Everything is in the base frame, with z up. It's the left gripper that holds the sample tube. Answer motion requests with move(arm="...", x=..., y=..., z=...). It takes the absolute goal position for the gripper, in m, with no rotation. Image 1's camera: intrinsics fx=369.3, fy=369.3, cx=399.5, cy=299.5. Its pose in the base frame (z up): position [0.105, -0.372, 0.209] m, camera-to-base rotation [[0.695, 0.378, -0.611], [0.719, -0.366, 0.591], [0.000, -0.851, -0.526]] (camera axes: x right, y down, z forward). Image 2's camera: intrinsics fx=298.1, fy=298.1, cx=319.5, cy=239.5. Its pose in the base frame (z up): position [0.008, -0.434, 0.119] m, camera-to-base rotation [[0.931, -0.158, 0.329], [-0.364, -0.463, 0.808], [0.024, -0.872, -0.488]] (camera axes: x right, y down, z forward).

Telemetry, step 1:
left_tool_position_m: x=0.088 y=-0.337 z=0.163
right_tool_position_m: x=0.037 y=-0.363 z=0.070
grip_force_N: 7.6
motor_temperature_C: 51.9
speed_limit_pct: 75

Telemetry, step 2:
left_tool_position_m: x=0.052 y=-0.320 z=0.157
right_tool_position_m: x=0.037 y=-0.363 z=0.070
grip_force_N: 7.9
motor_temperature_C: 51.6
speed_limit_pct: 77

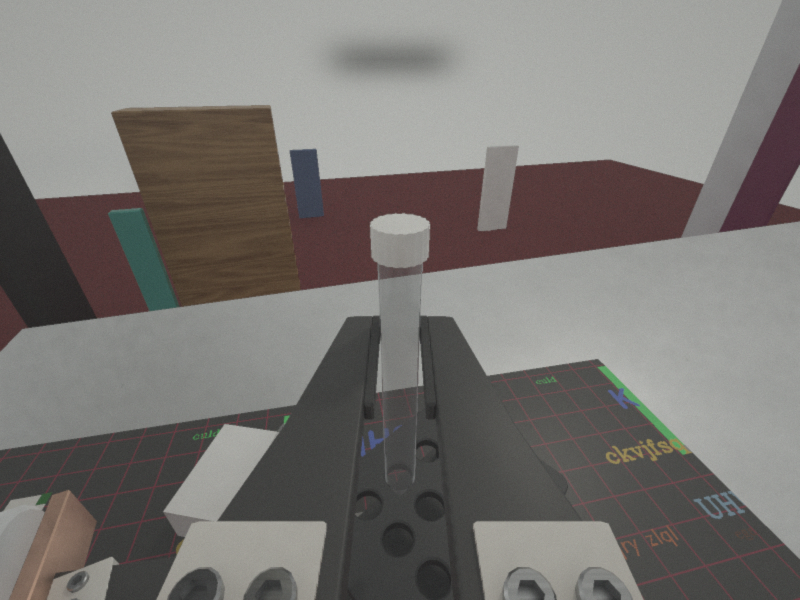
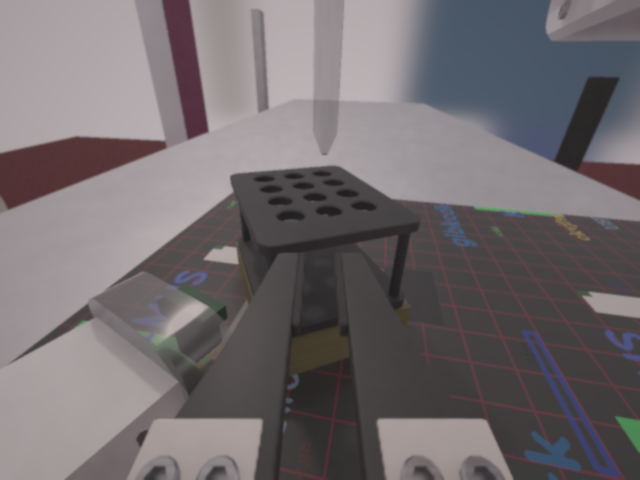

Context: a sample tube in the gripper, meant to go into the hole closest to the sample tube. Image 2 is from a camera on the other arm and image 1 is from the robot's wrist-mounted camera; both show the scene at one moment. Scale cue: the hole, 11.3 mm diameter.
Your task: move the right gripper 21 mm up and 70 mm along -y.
move(arm="right", x=0.037, y=-0.433, z=0.091)
